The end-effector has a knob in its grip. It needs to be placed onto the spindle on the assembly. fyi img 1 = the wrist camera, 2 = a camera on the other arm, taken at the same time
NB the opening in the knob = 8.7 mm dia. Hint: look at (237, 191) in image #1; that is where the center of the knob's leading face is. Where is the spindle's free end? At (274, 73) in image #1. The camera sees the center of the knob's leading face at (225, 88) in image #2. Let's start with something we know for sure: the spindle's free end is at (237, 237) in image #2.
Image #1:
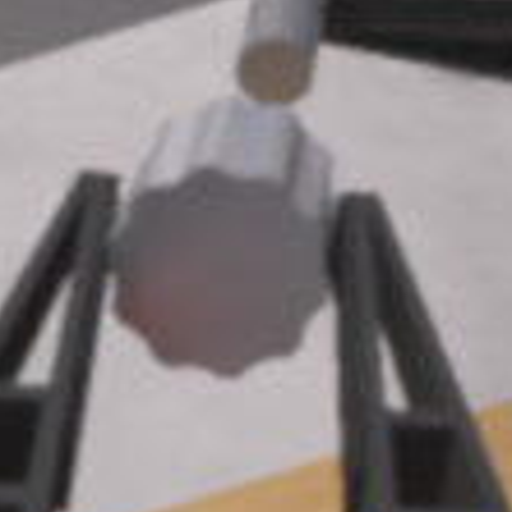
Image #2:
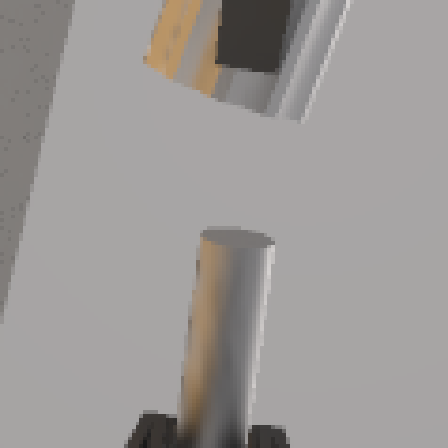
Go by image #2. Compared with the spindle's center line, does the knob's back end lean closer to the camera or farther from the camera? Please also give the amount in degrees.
farther, 0.3°

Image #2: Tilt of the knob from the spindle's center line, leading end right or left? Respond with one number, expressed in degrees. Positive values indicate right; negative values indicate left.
-12.9

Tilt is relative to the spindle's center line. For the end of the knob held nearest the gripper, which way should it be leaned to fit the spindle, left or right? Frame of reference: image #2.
left

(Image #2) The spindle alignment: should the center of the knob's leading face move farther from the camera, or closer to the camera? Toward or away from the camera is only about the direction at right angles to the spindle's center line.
closer

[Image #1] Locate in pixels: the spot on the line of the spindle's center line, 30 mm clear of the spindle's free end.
(240, 254)

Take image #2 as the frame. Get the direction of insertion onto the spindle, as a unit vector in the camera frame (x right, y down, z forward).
[-0.14, 0.98, 0.12]

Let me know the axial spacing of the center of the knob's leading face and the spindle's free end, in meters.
0.0163 m

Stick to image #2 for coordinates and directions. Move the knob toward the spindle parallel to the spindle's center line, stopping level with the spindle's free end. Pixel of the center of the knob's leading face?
(207, 230)

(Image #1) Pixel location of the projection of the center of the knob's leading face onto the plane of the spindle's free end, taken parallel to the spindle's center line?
(256, 99)

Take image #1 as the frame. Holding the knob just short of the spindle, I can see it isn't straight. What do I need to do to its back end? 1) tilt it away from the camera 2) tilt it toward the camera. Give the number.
1
